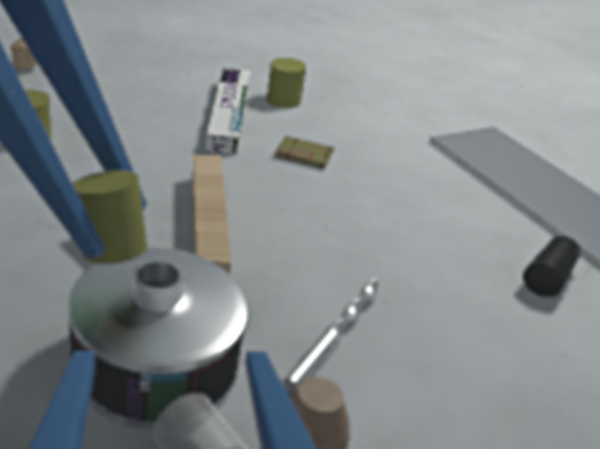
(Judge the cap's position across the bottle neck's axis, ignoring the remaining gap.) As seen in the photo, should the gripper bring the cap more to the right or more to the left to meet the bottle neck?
It should bring it more to the right.
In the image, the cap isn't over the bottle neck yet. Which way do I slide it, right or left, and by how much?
Right, 15.3 mm
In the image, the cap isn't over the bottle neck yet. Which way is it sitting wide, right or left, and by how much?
Left, 15.3 mm
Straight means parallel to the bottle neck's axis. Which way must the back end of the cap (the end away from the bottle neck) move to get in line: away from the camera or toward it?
Toward it
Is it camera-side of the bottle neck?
No.
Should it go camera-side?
Yes.
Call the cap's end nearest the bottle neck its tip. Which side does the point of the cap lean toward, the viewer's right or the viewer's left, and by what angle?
The viewer's right, 9°
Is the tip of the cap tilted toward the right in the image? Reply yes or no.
yes
